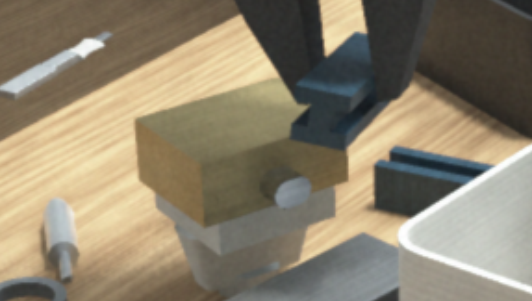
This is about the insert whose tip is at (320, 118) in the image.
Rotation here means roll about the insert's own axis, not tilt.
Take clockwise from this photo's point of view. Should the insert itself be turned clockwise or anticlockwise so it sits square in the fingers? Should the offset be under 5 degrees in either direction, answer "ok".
anticlockwise

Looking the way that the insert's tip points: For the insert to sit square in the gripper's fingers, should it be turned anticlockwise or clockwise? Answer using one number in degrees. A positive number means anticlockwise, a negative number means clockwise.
-15.1
